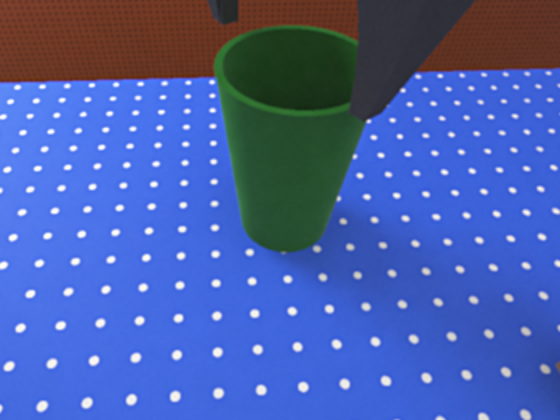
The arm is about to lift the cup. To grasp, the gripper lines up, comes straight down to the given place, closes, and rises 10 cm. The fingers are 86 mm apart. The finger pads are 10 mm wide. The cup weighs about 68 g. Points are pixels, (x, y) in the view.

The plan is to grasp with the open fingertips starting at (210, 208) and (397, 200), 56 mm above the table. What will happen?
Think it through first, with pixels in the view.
Way in: clear.
The fingers overlap it by 47 mm from their tips.
They meet a corner or a slope.
That's too steep for friction to hold.
Answer: It slips out as the fingers close.
